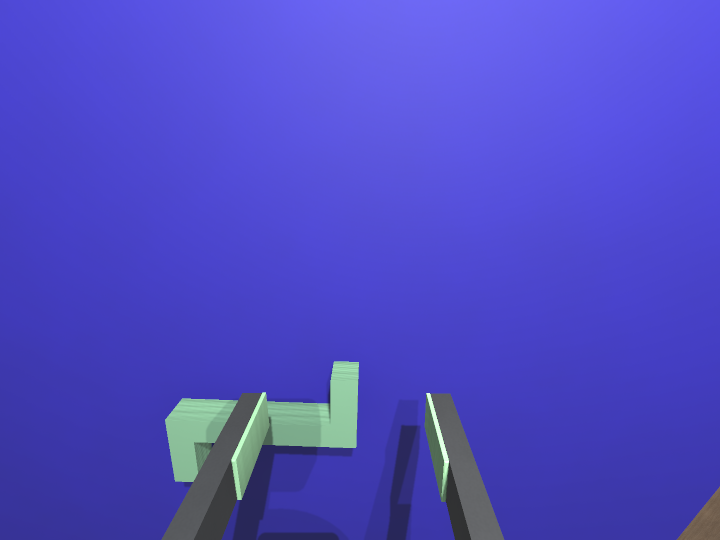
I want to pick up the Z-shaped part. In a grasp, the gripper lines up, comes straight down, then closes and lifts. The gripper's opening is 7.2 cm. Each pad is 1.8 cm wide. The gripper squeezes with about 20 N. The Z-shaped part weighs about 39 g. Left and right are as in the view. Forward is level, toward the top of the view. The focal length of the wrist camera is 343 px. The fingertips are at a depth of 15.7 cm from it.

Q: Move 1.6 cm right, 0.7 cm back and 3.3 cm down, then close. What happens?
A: It's held firmly, and lifts cleanly.
